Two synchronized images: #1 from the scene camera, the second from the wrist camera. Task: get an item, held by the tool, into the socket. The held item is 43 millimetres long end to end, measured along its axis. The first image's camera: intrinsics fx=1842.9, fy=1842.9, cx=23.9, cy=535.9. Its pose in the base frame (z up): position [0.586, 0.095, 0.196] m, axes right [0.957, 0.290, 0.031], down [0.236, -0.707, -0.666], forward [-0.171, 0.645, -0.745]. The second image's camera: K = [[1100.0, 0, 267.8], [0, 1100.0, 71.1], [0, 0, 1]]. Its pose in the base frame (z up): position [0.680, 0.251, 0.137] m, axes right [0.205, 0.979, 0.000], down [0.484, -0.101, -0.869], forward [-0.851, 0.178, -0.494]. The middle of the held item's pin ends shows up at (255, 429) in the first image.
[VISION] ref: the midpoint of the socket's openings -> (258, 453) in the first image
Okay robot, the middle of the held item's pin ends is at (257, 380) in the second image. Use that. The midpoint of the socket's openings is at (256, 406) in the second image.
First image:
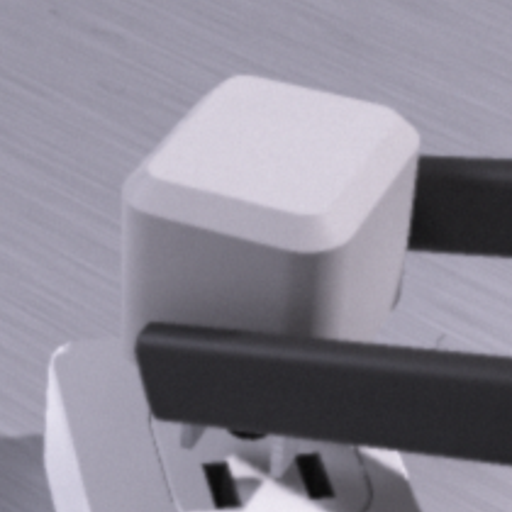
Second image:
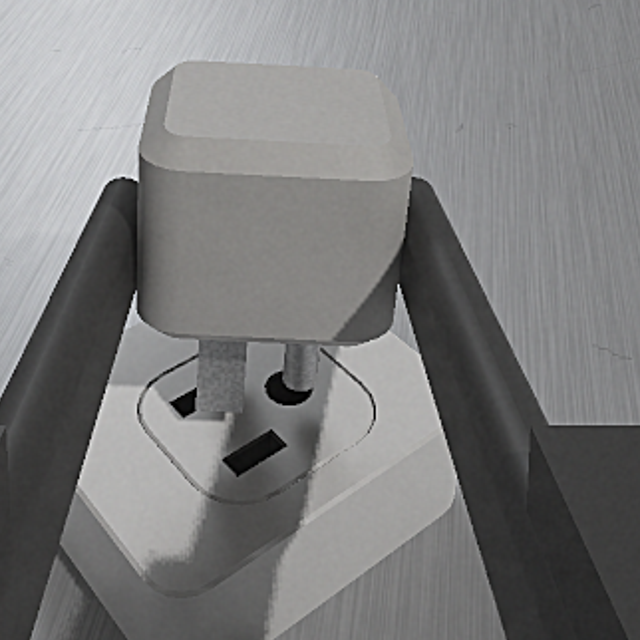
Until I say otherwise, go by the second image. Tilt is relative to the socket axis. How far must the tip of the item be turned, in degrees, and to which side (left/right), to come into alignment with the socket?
4 degrees, right
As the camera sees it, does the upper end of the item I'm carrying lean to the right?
Yes
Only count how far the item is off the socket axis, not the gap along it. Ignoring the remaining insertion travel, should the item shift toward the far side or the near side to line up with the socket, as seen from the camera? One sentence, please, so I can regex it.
It should shift toward the near side.
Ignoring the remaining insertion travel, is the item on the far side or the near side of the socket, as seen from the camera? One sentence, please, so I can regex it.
It is on the far side.
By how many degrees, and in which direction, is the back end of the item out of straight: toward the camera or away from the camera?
6°, away from the camera
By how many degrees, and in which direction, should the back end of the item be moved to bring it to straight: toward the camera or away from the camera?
6°, toward the camera
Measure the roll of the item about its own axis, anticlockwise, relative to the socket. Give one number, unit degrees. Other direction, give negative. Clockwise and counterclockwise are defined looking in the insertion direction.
-38
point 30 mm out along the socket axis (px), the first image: (289, 282)
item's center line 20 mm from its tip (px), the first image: (263, 305)
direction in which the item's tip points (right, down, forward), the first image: [0.03, 0.74, 0.67]
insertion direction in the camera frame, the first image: [-0.03, 0.67, 0.75]
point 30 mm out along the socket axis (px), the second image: (255, 237)
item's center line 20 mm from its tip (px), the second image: (266, 259)
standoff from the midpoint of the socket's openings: 4 mm
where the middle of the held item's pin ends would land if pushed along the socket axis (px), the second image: (257, 400)
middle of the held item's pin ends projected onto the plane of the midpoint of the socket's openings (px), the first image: (251, 449)
